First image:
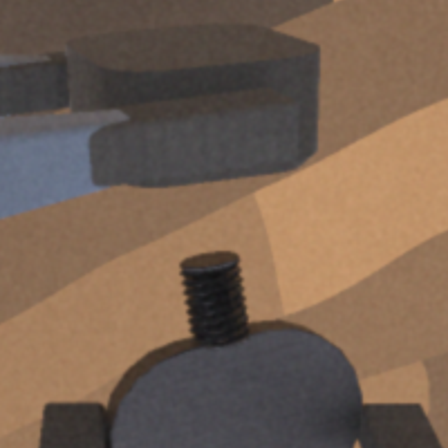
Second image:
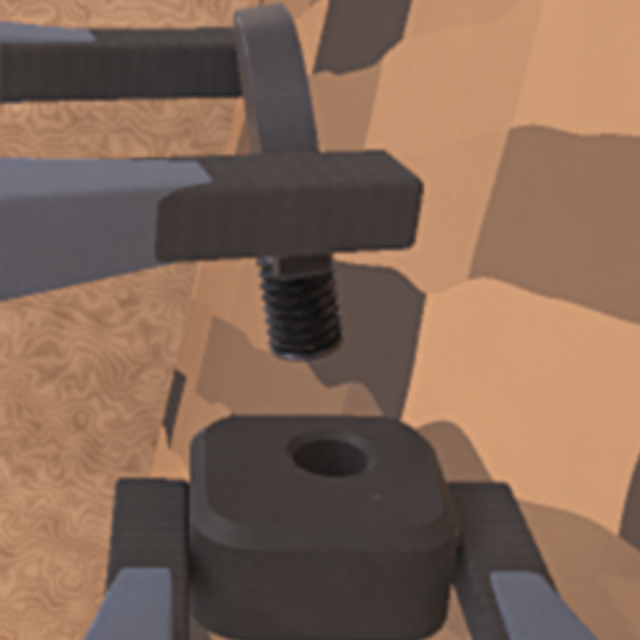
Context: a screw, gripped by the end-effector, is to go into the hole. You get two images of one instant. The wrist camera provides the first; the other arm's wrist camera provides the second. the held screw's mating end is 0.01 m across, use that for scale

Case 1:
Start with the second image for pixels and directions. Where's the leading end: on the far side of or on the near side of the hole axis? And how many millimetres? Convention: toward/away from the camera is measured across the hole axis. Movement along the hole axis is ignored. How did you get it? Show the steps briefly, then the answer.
The second image: leading end at (306, 347), hole at (331, 452)
The first image: leading end at (208, 258), hole at (205, 148)
Let g be the gap along the axis, d the offset away from the second image's camera, and s the offset to the right in the second image
s ≈ -4.1 mm
In the second image it looks 13.3 mm out along the axis: 0.86 g + 0.52 d + 0.01 s = 13.3
In the first image it looks 0.2 mm across the axis (right is positive): 0.89 d - 0.46 s = 0.2
Solving: g = 16.7 mm, d = -1.9 mm
So: Near side, 1.9 mm
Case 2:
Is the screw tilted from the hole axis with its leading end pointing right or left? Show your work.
Leading end at (306, 347)
30 mm back along its center line: (276, 121)
If it were straight, that would be at (319, 122)
The difference has a component of 44.4 px left
At about 8.32 px/mm, that's 44.4 / 8.32 = 5.3 mm
Its tail end leans asin(5.3 / 30) = 10° that way, so its leading end points right
So: Right
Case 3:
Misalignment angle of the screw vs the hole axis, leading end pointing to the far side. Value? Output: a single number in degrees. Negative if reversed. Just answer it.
-4
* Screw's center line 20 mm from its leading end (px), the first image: (227, 377)
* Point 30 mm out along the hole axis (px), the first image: (207, 323)
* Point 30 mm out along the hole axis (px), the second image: (345, 248)
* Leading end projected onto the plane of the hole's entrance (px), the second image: (300, 457)
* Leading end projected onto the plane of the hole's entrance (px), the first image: (207, 155)
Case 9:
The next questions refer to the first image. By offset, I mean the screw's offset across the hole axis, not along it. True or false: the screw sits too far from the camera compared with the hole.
False
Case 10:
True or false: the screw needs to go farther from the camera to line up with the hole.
True
